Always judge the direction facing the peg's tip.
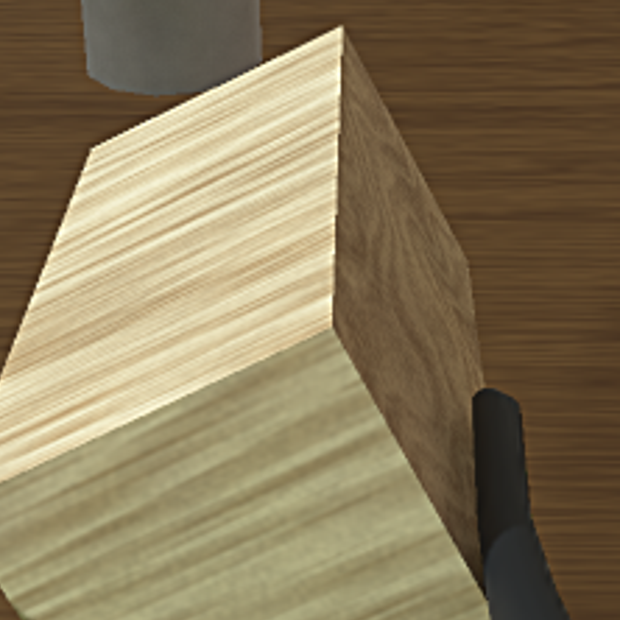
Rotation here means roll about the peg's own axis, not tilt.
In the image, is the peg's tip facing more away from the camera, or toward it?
Away
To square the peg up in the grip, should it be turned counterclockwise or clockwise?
Counterclockwise
